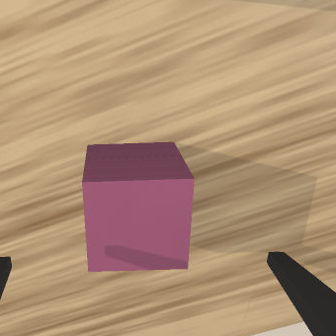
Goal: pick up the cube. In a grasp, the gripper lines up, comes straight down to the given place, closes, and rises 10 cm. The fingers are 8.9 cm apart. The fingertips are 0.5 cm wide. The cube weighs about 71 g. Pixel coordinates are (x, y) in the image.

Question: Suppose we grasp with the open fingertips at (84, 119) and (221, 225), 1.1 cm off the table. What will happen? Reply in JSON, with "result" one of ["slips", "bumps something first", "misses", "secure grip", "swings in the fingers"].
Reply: {"result": "slips"}
